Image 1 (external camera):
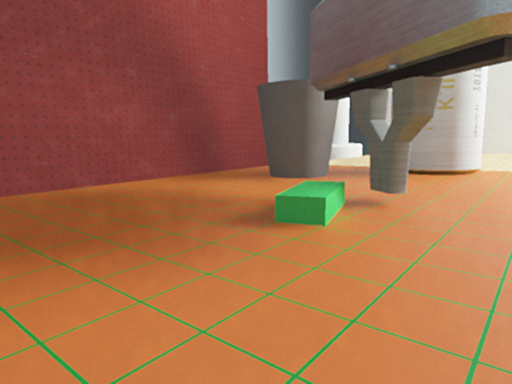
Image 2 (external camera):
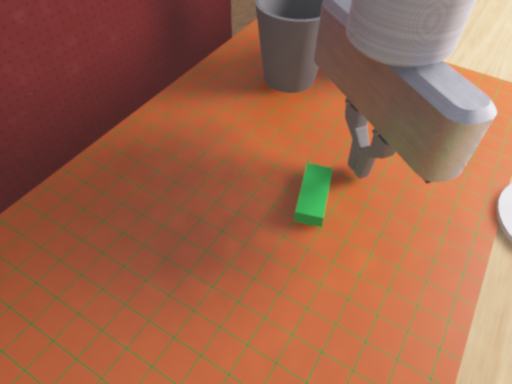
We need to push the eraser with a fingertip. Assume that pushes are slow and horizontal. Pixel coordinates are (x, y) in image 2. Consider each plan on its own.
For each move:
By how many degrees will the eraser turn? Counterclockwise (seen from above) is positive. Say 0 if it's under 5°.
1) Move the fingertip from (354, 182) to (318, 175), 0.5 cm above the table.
28
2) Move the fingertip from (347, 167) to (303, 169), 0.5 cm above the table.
34
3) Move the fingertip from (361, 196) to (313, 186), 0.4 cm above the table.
36
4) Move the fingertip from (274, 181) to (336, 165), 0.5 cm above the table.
-39
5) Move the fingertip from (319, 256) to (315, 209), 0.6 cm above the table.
0
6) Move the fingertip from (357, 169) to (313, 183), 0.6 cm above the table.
27
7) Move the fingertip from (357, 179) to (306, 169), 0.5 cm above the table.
37
